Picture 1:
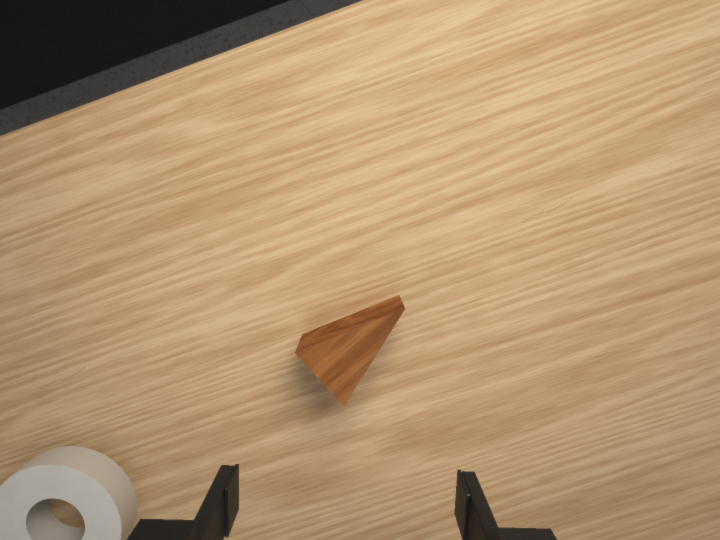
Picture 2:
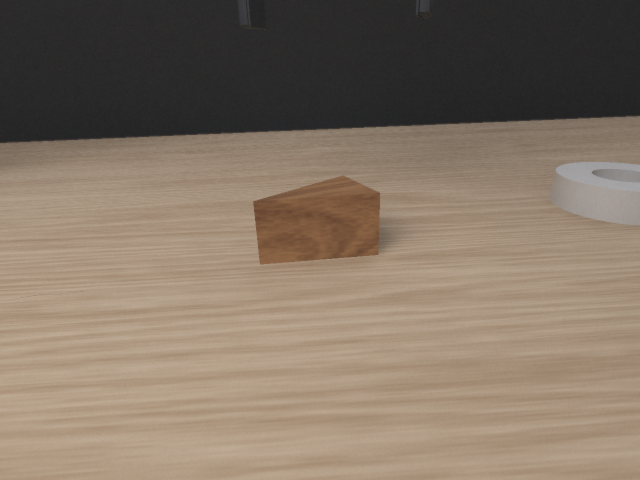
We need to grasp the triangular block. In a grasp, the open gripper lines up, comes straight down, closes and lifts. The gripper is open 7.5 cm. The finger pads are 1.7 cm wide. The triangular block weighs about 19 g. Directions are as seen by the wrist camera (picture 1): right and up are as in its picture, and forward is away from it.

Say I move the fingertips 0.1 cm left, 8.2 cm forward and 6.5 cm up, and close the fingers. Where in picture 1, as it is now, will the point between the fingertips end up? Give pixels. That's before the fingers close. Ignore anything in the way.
(350, 290)

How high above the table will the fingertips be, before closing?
1.2 cm

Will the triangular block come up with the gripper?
Yes
